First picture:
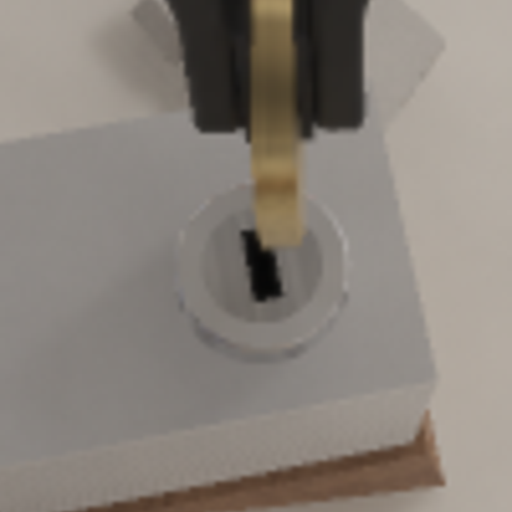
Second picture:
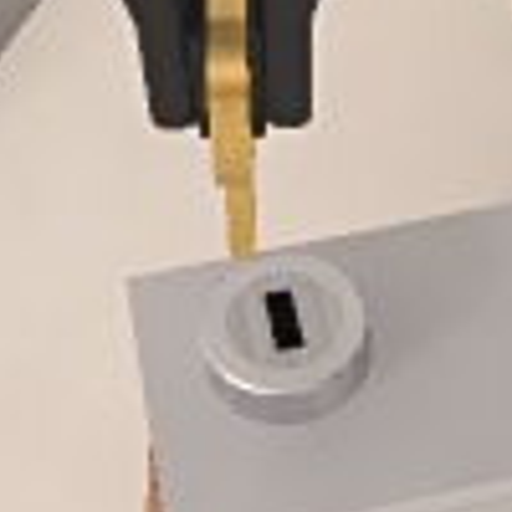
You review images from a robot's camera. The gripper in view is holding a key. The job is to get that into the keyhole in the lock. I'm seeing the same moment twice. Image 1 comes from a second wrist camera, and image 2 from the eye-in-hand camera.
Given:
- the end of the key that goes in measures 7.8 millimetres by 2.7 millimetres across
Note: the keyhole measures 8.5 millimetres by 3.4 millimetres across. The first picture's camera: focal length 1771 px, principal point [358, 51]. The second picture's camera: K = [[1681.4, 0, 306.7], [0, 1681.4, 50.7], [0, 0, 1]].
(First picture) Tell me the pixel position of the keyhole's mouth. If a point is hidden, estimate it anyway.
[262, 264]
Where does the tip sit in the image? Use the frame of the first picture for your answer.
[292, 209]
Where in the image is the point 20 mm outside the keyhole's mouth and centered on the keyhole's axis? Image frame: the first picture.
[261, 212]
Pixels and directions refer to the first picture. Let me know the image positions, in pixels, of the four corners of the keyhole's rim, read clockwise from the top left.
[240, 231], [270, 226], [284, 297], [254, 303]
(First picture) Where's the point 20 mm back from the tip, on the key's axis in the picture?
[283, 150]
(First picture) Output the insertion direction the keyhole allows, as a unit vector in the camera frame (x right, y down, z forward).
[-0.05, 0.38, 0.92]
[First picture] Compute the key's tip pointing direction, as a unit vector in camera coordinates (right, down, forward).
[0.00, 0.36, 0.93]
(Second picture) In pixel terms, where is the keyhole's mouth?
[283, 320]
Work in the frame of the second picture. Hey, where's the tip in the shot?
[243, 248]
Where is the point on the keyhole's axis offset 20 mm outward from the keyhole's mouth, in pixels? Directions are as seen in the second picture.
[270, 212]
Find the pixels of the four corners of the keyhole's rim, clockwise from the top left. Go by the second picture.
[262, 293], [291, 288], [305, 346], [276, 352]
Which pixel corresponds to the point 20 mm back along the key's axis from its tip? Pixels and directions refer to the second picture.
[236, 124]
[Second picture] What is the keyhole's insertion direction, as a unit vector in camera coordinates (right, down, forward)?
[0.06, 0.70, 0.72]
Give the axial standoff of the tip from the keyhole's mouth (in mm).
16.0
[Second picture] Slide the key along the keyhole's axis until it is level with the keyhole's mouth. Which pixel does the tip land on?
[255, 332]
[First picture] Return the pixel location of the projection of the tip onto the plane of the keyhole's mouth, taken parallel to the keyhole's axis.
[290, 250]
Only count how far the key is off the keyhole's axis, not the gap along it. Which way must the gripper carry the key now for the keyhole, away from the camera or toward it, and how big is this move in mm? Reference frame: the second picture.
Away from the camera, 1.2 mm.
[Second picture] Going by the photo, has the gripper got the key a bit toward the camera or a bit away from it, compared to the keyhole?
A bit toward the camera, 1.2 mm.
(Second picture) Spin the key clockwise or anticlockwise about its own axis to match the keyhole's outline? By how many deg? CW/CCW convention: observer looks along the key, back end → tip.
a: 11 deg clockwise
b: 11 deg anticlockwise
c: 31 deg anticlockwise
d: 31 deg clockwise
b
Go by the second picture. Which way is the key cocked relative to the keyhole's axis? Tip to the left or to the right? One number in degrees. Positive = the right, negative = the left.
-3
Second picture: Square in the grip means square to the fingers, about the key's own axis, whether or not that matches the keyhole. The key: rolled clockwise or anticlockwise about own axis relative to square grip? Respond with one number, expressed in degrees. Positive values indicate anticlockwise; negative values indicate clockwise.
0
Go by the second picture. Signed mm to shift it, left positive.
-3.4 mm
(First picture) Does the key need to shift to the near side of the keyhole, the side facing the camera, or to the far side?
near
